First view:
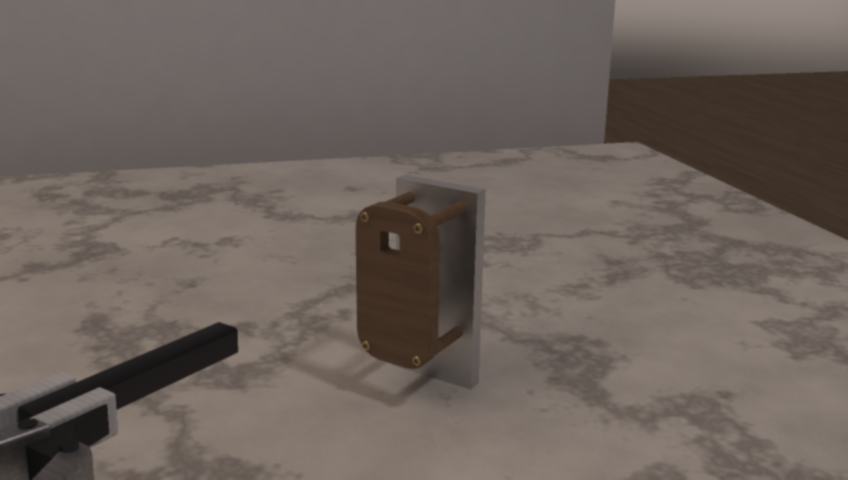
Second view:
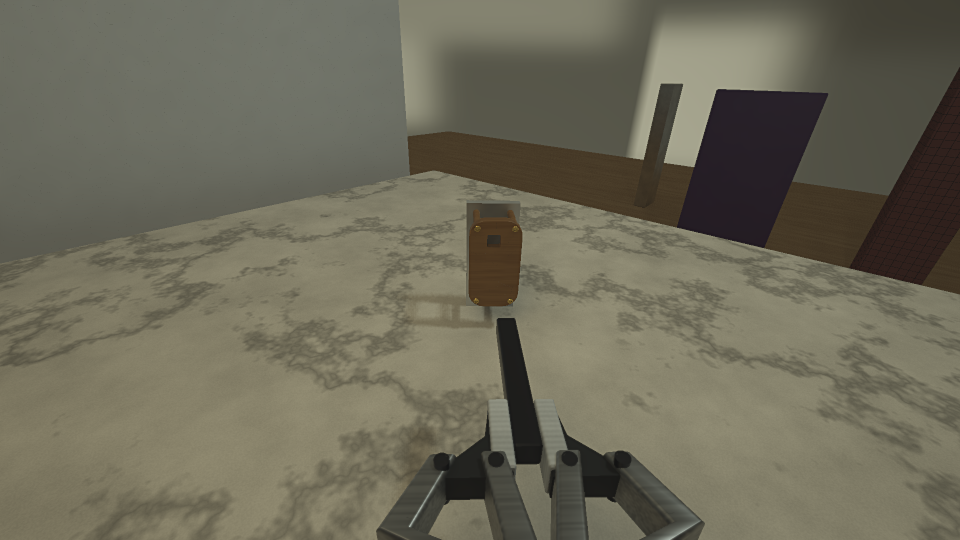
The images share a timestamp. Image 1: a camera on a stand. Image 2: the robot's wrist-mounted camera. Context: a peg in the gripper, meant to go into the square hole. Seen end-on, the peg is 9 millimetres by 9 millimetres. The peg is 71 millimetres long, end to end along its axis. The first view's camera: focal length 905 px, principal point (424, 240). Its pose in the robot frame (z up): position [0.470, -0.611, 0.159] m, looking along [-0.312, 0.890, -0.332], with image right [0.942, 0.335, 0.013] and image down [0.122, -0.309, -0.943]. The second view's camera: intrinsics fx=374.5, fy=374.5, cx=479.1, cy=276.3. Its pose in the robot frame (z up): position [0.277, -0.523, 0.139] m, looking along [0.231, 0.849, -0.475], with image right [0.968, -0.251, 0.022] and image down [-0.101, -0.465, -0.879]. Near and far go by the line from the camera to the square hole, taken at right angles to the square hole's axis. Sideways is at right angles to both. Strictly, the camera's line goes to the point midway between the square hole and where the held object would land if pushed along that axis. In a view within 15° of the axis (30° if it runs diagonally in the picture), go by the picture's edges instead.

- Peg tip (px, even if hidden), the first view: (228, 337)
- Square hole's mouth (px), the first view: (389, 243)
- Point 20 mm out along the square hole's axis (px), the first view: (359, 258)
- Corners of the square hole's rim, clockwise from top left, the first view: (379, 230), (399, 234), (399, 257), (379, 252)
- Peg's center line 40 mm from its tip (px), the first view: (126, 382)
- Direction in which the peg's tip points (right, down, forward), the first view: [0.53, -0.23, 0.81]
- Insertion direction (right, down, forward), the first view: [0.53, -0.27, 0.80]
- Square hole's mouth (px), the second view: (494, 241)
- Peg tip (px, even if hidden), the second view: (505, 325)
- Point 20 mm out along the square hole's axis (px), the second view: (496, 253)
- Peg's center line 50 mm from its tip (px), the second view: (518, 404)
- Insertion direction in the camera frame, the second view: [-0.03, -0.48, 0.88]
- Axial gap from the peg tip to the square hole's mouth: 89.4 mm
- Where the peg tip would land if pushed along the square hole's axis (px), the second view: (493, 248)
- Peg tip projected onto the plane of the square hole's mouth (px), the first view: (389, 255)
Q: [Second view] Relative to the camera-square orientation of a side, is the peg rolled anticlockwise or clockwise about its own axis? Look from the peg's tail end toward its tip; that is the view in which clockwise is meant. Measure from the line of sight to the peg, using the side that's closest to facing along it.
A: Clockwise
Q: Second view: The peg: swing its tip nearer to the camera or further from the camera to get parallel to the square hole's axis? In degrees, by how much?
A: Nearer, 2.6°
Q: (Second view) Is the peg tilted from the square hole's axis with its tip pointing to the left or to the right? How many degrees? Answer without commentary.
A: Left, 0.4°
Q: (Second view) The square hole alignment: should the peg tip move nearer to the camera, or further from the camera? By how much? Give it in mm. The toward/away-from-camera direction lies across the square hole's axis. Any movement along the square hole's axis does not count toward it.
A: Nearer, 4.8 mm
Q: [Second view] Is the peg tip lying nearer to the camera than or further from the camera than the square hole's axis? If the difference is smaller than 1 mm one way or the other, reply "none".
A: Further
